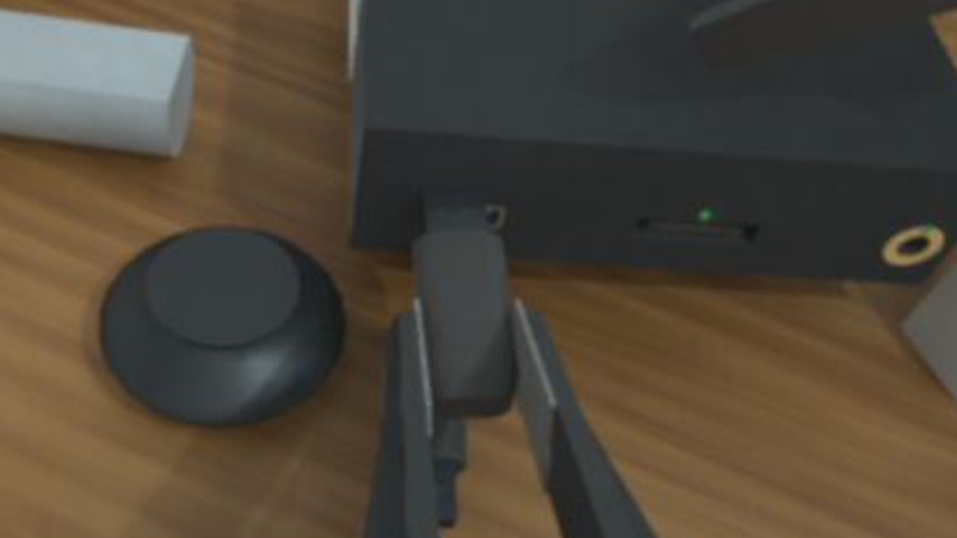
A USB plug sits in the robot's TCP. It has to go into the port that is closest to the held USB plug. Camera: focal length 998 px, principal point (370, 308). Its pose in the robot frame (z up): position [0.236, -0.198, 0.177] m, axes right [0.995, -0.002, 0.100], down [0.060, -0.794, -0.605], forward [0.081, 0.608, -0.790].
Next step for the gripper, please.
Tilt the USB plug's back end 3° toward the camera, pivoting on its tip. Roll it 6° clockwise, as seen from its back end. Shift the USB plug 3.1 mm right and 7.0 mm away from the camera. Then push it straight in.
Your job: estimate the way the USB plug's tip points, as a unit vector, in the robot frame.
[-0.03, 1.00, 0.05]
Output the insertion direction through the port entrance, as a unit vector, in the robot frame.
[0.00, 1.00, 0.00]
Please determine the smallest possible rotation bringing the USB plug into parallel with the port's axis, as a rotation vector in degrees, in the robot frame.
[-3, 0, -2]
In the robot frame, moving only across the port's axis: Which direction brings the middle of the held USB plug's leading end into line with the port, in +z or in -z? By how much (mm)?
6.1 mm -z
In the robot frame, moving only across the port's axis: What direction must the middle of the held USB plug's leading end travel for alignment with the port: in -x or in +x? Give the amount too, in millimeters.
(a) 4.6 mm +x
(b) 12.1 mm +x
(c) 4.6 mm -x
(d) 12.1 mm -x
a
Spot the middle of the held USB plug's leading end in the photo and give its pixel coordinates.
(452, 197)
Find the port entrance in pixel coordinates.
(469, 216)
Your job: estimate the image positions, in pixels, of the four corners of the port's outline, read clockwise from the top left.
(440, 205), (501, 209), (496, 226), (437, 222)
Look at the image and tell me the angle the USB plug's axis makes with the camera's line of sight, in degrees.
50
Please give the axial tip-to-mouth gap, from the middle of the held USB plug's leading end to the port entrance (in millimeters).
1.0
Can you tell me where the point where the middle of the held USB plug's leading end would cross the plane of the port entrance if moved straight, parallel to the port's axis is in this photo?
(451, 193)
